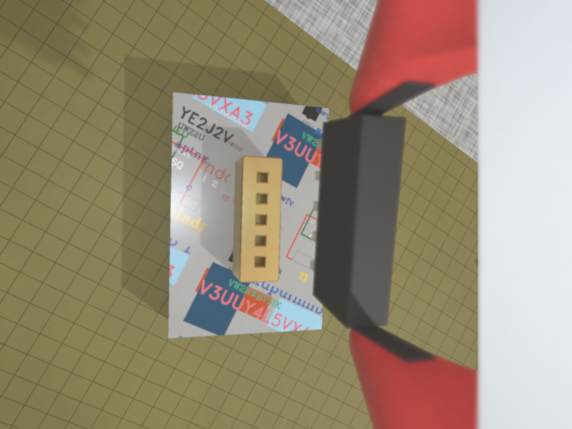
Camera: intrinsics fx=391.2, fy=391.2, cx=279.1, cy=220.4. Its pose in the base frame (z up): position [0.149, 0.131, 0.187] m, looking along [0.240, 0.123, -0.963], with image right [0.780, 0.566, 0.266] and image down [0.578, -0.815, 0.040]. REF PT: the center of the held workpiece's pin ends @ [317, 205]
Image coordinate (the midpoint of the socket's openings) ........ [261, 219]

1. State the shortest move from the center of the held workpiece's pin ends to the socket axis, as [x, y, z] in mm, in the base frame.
[-0.7, -7.3, 0.0]

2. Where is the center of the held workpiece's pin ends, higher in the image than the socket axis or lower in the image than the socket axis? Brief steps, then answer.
Leading end at [317, 205], socket at [261, 219]
Gap along the axis ≈ 46.6 mm
Pushed straight in, it lands at [273, 205]
Its miss has a component of 14.3 px up in the image
Scale that way ≈ 2.64 px/mm
Offset = 14.3 / 2.64 = 5.4 mm
Answer: higher

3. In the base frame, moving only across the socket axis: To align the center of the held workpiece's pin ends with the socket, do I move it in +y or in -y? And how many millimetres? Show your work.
Move right ≈ -4.8 mm, along [0.81, 0.59, 0.00]
Move down in the image ≈ 5.4 mm, along [0.59, -0.81, 0.00]
y: -4.8 × 0.59 + 5.4 × -0.81 = -7.2 mm
Answer: -y, 7.2 mm

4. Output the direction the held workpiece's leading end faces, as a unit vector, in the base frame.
[-0.08, 0.10, -0.99]

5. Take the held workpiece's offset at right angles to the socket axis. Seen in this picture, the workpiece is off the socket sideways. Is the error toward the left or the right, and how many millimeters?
Toward the right, 4.8 mm

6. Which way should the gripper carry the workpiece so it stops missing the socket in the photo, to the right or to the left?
It should carry it to the left.

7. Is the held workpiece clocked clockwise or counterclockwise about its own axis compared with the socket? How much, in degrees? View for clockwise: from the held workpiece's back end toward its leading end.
counterclockwise, 1°

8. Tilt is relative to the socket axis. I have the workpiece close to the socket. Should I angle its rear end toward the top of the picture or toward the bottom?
Top
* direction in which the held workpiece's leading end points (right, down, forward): [-0.27, -0.16, 0.95]
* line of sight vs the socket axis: 13°
